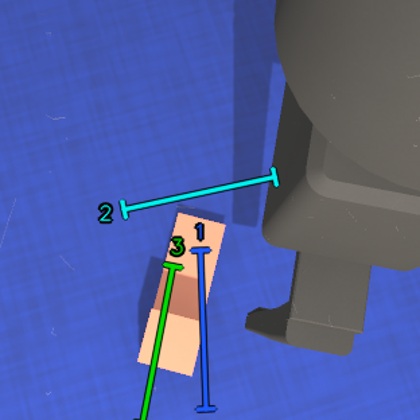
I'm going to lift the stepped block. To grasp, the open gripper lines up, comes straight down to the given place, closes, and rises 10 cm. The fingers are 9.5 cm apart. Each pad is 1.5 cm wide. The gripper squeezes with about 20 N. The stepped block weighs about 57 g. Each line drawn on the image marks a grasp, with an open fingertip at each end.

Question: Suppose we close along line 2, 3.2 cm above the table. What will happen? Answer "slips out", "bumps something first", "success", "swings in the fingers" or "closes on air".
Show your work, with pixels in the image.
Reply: Open fingertips: (124, 209) and (274, 177)
Way in: clear.
Between the pads: nothing. They close 2.2 cm short of it.
Answer: closes on air
